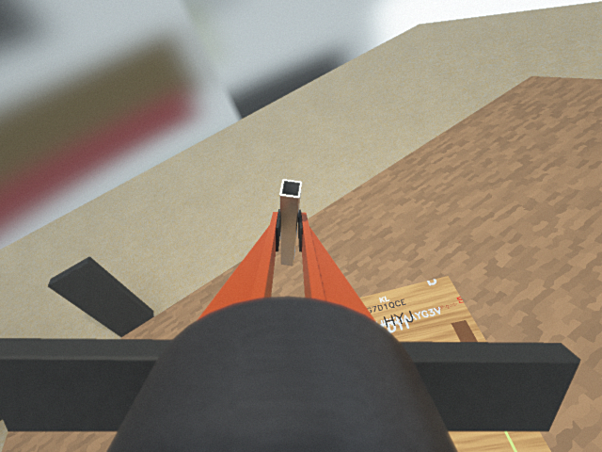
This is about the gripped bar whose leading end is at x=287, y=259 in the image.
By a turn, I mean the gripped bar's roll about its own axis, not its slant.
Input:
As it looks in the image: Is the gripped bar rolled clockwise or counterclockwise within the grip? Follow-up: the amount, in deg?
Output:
Clockwise, 7°
